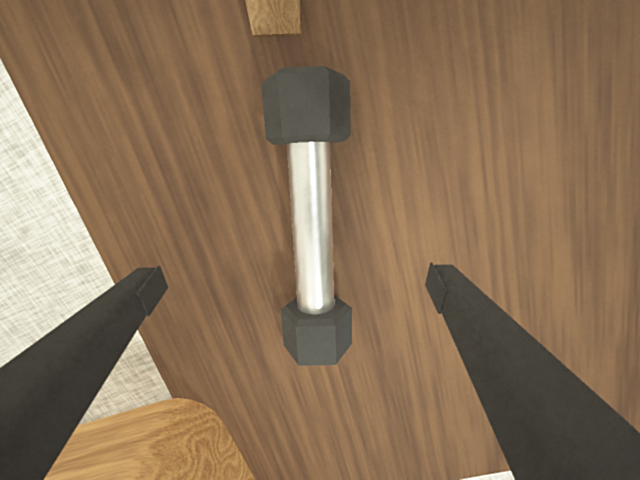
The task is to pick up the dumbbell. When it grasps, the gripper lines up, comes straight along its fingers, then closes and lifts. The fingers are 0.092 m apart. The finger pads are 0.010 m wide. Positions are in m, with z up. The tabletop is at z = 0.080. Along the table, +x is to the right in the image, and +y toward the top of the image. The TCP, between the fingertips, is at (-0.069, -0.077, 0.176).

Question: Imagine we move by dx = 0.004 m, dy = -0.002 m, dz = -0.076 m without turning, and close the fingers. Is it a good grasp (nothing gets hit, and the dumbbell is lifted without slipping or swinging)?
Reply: Yes

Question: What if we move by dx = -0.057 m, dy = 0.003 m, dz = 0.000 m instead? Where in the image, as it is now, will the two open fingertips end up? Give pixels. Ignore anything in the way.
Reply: (0, 268) and (262, 265)

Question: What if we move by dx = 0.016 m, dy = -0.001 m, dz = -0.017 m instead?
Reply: (225, 262) and (452, 260)

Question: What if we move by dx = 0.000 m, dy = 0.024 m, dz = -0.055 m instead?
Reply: (213, 189) and (394, 186)

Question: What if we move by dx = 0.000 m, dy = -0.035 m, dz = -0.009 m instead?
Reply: (188, 344) and (410, 342)

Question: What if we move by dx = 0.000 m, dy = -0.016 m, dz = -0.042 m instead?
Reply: (212, 272) and (395, 270)

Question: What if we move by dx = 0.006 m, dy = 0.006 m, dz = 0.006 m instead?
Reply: (168, 266) and (453, 263)

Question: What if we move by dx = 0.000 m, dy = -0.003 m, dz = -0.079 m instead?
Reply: (231, 229) and (382, 227)

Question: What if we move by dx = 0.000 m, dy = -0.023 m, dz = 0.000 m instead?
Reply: (173, 332) and (419, 330)
